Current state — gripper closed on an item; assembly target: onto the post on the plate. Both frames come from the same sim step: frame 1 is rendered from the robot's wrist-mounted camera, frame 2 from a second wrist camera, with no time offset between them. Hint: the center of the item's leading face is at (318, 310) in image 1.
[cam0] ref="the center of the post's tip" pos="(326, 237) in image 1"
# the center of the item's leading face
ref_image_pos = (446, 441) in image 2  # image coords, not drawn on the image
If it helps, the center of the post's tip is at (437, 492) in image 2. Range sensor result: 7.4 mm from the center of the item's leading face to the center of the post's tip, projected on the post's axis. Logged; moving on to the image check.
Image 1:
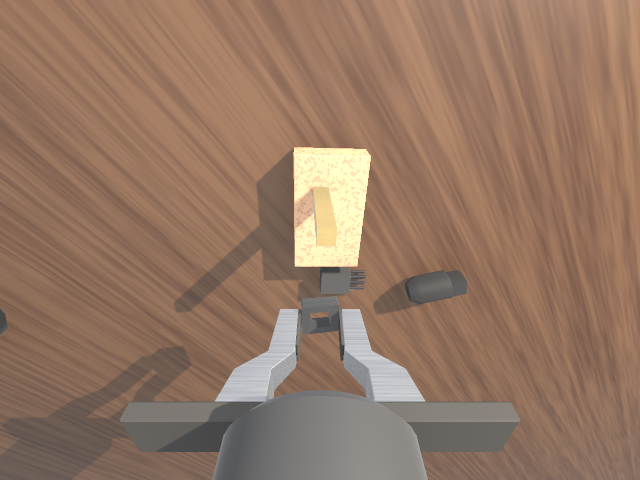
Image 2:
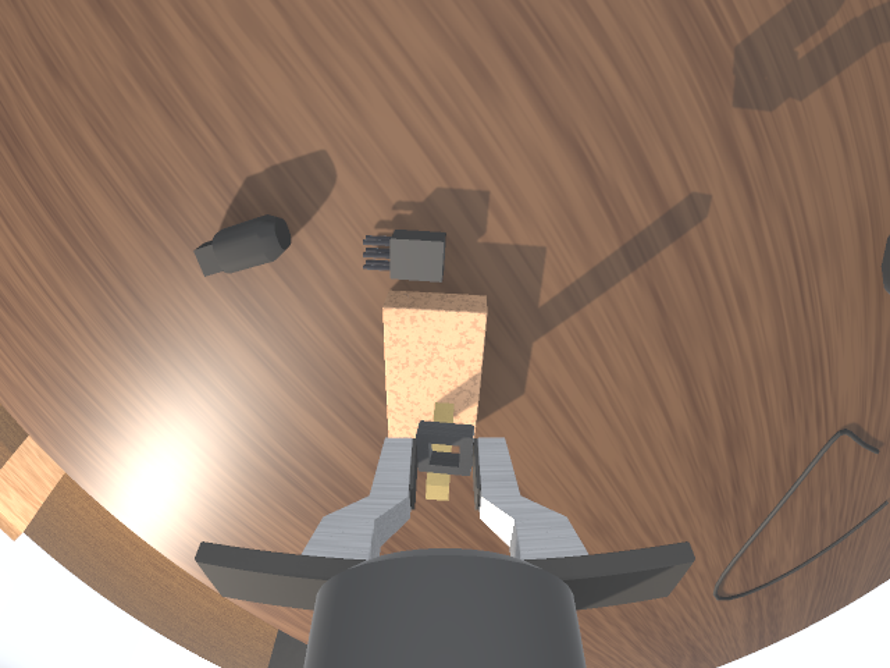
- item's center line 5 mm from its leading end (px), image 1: (320, 318)
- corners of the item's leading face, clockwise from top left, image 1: (300, 298), (336, 295), (335, 321), (301, 324)
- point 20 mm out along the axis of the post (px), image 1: (330, 265)
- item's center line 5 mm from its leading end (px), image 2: (444, 453)
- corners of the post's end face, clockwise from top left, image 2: (426, 484), (449, 486), (448, 500), (425, 499)
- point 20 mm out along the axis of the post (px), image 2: (433, 538)
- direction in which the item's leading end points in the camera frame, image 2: [0.13, -0.51, 0.85]
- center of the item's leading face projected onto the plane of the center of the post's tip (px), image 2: (447, 425)
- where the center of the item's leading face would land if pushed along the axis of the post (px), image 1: (318, 299)
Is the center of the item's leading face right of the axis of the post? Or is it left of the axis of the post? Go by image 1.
left
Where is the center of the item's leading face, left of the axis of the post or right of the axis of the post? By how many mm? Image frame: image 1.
left, 6 mm
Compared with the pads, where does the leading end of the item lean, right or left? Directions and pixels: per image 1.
left
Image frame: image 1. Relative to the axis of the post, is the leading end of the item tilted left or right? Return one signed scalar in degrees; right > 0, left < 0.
-5
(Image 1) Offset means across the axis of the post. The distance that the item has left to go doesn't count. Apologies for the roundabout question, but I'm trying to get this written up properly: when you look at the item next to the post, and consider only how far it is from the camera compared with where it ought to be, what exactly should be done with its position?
Move it closer to the camera
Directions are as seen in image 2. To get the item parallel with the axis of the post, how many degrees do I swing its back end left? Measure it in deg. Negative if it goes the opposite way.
-5
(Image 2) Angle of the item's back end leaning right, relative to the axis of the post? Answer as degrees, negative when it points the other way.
-5
